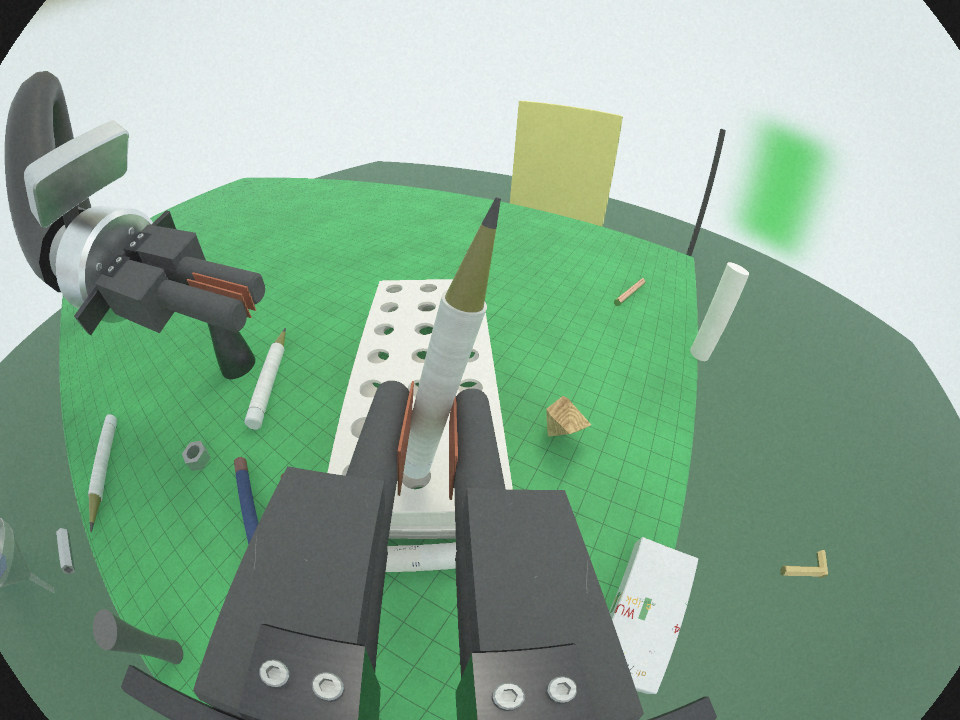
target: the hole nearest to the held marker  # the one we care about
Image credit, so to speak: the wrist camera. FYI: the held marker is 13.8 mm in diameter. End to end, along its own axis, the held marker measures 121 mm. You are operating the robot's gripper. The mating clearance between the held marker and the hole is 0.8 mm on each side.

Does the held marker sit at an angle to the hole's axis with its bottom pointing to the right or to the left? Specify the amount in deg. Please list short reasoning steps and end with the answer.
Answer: Bottom at [415, 467]
50 mm back along its center line: [436, 393]
If it were straight, that would be at [402, 392]
The difference has a component of 33.2 px to the right
At about 2.78 px/mm, that's 33.2 / 2.78 = 11.9 mm
Its tail end leans asin(11.9 / 50) = 14° that way, so its bottom points to the left
So: 14 deg left
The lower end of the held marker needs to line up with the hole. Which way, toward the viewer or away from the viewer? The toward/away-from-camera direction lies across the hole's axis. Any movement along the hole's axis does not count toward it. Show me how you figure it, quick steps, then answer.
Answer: Bottom at [415, 467], hole at [415, 475]
Gap along the axis ≈ 12.6 mm
Pushed straight in, it lands at [417, 480]
Its miss has a component of 4.8 px toward the viewer
Scale that way ≈ 1.73 px/mm
Offset = 4.8 / 1.73 = 2.8 mm
So: Away
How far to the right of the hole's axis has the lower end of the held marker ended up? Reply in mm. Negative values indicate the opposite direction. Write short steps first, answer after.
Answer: Bottom at [415, 467], hole at [415, 475]
Gap along the axis ≈ 12.6 mm
Pushed straight in, it lands at [417, 480]
Its miss has a component of 1.0 px to the right
Scale that way ≈ 2.01 px/mm
Offset = 1.0 / 2.01 = 0.5 mm
So: 0.5
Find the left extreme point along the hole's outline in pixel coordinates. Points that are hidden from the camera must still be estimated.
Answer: [400, 478]
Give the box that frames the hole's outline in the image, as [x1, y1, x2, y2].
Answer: [400, 463, 431, 489]
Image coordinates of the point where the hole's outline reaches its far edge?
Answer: [413, 463]
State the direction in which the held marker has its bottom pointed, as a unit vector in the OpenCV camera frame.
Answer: [-0.29, 0.75, 0.60]
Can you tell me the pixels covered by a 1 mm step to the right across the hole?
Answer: 2.0
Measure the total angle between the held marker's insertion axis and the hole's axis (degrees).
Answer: 14
